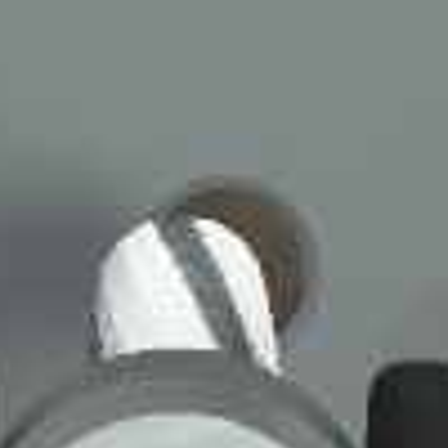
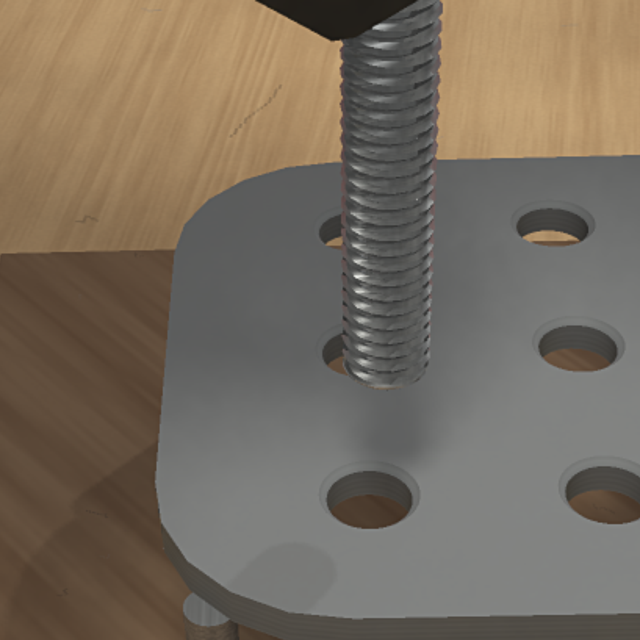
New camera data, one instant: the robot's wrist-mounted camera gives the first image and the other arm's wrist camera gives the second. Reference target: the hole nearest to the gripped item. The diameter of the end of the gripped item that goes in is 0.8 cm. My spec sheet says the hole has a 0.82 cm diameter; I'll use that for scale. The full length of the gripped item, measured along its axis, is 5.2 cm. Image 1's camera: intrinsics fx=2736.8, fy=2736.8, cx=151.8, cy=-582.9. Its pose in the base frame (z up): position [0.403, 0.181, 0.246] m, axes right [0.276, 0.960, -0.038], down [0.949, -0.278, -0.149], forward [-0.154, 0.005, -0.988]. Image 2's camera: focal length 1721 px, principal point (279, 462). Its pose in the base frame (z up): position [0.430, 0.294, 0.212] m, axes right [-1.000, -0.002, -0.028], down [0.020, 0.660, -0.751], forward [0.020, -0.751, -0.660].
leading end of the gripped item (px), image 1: (180, 301)
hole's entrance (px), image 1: (225, 273)
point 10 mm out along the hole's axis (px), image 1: (222, 307)
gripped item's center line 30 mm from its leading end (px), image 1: (178, 443)
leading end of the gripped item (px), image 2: (385, 364)
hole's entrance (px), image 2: (369, 494)
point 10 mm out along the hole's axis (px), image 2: (370, 413)
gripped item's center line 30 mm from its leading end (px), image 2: (390, 69)
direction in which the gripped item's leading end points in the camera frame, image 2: [0.03, 0.73, 0.68]
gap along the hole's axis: 14.4 mm
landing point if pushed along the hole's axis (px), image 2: (384, 482)
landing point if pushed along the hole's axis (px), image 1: (188, 253)
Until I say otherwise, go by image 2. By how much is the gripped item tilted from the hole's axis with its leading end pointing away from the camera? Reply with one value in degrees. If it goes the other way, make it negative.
+1
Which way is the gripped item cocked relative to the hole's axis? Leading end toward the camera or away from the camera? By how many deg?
away, 1 deg
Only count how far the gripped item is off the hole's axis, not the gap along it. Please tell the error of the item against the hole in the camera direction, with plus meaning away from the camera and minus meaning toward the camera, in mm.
+1.6 mm
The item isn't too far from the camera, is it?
Yes, it is.
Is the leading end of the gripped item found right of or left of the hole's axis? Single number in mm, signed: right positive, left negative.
+1.4
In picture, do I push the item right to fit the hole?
No
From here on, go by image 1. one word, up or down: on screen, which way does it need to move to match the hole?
down
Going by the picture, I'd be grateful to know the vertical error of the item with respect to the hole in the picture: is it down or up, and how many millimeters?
Up, 1.0 mm
